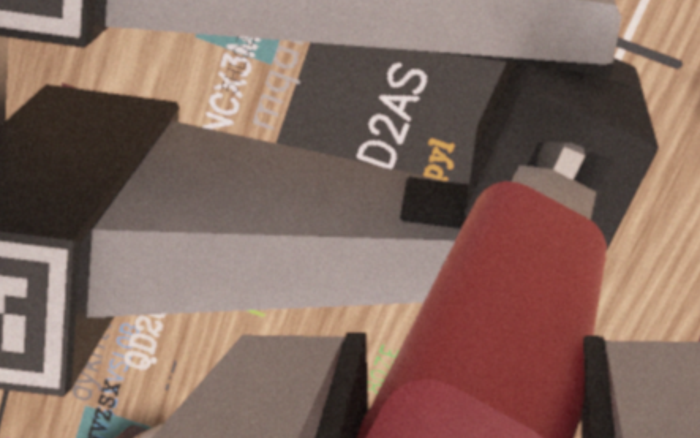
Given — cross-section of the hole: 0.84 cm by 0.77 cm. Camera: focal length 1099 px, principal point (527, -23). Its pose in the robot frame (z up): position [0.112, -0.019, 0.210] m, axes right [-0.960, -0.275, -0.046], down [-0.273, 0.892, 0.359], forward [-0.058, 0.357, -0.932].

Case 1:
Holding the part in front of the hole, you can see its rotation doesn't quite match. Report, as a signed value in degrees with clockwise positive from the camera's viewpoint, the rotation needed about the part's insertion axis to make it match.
-3 degrees
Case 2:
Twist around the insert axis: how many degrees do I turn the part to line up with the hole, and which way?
3°, counterclockwise
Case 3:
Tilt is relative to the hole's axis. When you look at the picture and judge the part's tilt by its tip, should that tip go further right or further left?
The tip should go further left.
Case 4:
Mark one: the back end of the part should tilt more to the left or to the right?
right
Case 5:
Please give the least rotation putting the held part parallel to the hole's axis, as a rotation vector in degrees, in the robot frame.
[-3, -8, -1]
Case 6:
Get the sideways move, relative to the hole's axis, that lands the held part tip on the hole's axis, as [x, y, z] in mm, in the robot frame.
[-2.1, 0.1, 0.0]
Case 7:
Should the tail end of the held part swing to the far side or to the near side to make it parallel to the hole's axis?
Far side
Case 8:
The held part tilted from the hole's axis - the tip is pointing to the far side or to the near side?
Far side
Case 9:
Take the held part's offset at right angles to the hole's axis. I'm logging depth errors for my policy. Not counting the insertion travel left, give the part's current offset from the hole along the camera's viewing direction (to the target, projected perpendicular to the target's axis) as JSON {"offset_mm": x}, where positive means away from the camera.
{"offset_mm": -0.7}
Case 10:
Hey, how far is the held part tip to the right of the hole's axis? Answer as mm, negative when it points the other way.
-2.0
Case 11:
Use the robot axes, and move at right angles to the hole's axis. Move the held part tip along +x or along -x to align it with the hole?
-x
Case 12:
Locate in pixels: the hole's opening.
(561, 182)
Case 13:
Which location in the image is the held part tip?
(541, 208)
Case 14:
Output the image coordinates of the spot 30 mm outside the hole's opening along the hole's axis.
(571, 357)
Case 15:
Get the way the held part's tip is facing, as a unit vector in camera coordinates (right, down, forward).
[0.13, -0.16, 0.98]
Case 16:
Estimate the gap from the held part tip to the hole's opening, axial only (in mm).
7.3 mm
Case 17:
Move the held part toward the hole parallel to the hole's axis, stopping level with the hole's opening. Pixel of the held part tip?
(540, 175)
